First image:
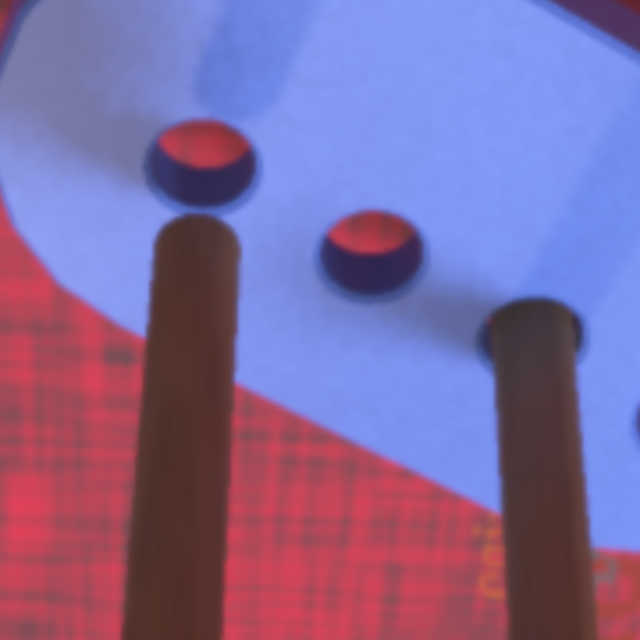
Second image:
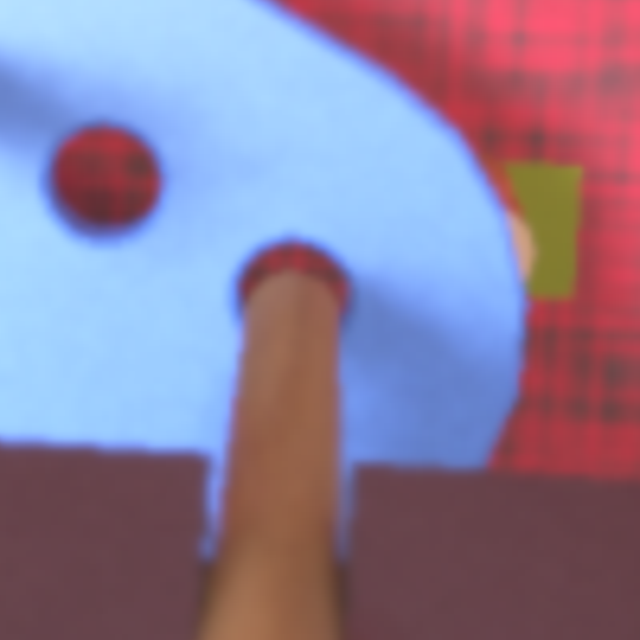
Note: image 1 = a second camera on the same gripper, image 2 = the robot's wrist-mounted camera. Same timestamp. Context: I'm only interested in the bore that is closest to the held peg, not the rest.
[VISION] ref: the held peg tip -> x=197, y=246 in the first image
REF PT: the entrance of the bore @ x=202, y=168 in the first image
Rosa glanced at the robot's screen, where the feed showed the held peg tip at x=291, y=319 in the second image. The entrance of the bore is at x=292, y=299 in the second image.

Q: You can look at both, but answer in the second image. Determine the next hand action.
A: It's lined up and straight, so guide it straight in.
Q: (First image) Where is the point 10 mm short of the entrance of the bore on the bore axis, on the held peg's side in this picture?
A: x=195, y=279
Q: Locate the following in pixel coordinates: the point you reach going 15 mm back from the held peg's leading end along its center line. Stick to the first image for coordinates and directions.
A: x=185, y=428
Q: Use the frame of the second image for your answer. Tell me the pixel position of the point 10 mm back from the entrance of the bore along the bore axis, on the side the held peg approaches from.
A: x=289, y=337
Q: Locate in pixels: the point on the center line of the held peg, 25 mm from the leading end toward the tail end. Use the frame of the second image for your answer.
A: x=284, y=434
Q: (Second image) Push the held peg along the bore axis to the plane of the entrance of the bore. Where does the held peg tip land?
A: x=293, y=294
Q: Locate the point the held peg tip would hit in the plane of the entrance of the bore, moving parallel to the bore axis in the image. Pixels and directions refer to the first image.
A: x=201, y=172
